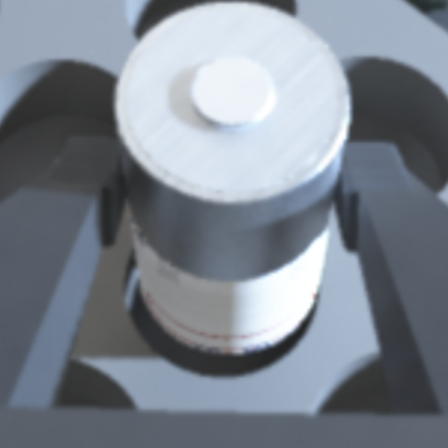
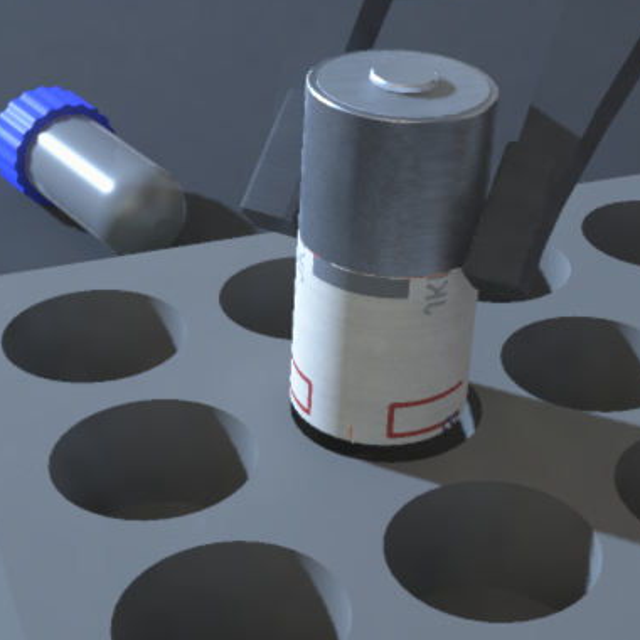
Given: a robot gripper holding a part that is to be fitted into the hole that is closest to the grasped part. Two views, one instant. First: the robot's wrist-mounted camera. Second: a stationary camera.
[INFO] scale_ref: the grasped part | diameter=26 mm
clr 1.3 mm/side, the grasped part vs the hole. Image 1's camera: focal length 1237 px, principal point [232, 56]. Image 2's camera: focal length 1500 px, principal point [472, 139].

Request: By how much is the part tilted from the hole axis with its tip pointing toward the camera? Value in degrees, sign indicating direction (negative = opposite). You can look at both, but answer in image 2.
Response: 0

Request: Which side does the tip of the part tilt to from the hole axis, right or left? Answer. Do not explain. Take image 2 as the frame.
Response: Left

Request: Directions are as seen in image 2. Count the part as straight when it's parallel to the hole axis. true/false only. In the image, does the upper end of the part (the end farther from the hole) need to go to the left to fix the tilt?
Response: true

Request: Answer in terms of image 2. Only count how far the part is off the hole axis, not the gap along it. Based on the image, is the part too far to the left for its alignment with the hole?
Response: Yes

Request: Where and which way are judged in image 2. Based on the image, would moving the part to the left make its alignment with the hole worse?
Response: Yes

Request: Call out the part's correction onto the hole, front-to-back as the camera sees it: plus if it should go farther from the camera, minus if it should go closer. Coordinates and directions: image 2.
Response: +1 mm

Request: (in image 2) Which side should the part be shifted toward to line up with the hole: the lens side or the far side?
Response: the far side
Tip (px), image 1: [228, 267]
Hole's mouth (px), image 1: [222, 282]
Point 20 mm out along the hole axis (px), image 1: [227, 226]
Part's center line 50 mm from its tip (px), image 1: [232, 96]
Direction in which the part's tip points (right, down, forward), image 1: [-0.01, 0.53, 0.85]
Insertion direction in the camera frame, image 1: [-0.04, 0.53, 0.85]
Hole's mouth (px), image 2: [386, 405]
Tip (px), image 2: [378, 395]
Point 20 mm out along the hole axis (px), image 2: [392, 288]
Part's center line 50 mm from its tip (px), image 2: [403, 81]
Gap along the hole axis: 2 mm
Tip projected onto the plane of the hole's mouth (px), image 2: [377, 409]
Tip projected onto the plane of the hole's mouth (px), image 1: [227, 274]
